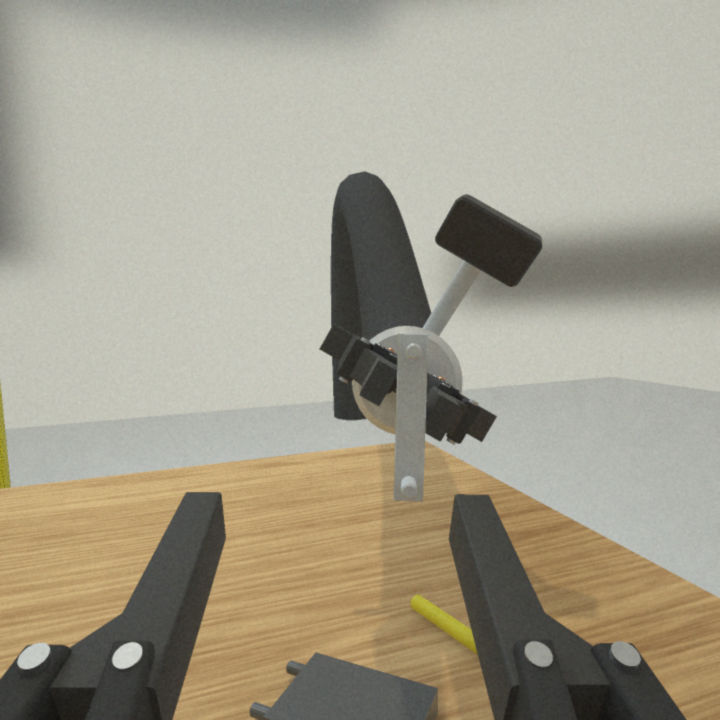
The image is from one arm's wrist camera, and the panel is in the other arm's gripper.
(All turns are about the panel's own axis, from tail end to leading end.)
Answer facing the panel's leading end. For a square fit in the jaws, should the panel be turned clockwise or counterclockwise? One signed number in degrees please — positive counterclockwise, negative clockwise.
-28
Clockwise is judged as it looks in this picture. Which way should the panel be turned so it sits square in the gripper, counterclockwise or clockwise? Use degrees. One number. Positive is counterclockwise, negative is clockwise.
-28
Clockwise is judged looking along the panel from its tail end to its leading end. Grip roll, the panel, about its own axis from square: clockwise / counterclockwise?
Clockwise
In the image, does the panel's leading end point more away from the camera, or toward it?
Toward
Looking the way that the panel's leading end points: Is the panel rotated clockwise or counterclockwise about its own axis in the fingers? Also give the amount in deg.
28 degrees clockwise
